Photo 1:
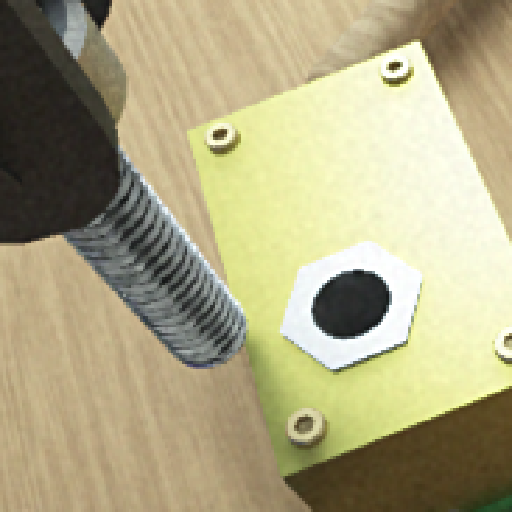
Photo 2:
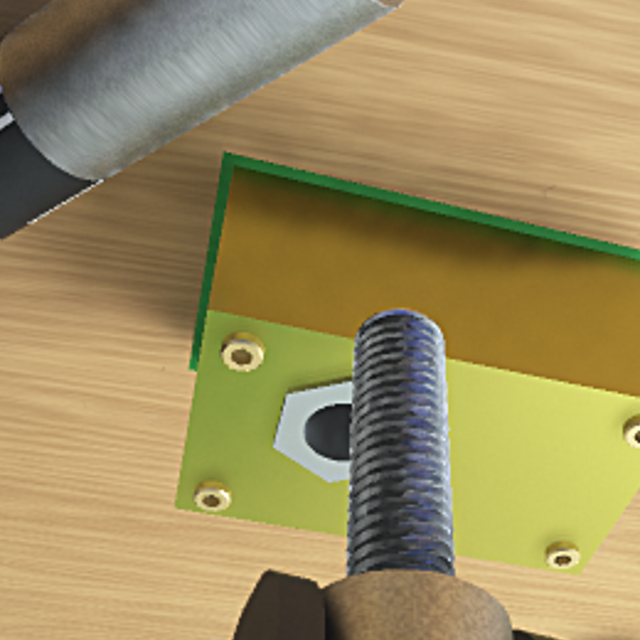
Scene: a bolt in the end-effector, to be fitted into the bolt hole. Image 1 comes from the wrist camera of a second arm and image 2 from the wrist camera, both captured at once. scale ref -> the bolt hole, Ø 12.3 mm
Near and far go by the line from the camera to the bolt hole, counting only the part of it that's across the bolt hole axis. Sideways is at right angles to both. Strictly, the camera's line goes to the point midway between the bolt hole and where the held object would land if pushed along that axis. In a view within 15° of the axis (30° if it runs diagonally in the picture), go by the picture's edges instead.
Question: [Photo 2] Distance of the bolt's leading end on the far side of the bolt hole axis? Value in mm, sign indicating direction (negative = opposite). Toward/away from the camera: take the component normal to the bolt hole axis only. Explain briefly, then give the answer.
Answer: Photo 2: leading end at (399, 341), bolt hole at (345, 433)
Photo 1: leading end at (211, 336), bolt hole at (351, 303)
Let g be the gap along the axis, d the offset away from photo 2's camera, and s the offset to the right in photo 2
s ≈ 7.2 mm
In photo 2 it looks -12.4 mm out along the axis: 0.72 g + 0.69 d - 0.02 s = -12.4
In photo 1 it looks -20.0 mm across the axis (right is positive): 1.0 d - 0.08 s = -20.0
Solving: g = 1.6 mm, d = -19.4 mm
Answer: -19.4
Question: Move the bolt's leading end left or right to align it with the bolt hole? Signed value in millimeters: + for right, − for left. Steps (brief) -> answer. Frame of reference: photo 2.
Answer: Leading end at (399, 341), bolt hole at (345, 433)
Gap along the axis ≈ 1.8 mm
Pushed straight in, it lands at (399, 332)
Its miss has a component of 51.6 px right
Scale that way ≈ 7.18 px/mm
Offset = 51.6 / 7.18 = 7.2 mm
Answer: -7.2
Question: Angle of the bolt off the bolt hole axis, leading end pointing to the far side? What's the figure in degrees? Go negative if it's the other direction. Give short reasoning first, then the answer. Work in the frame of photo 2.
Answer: If it were straight, the bolt would be seen about 41° from end-on
It's seen about 41° from end-on
Its rear end leans 41 - 41 = 0°
Answer: 0
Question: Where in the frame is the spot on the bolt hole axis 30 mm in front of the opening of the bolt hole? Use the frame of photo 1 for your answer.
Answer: (274, 167)
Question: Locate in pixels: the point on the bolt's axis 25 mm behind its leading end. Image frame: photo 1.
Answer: (124, 231)
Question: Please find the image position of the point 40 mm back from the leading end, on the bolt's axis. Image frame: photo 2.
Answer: (400, 592)
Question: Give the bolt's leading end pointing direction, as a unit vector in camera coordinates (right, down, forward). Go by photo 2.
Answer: [0.00, -0.76, 0.65]
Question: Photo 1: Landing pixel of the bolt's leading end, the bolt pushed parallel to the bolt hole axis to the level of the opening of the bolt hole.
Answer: (216, 342)
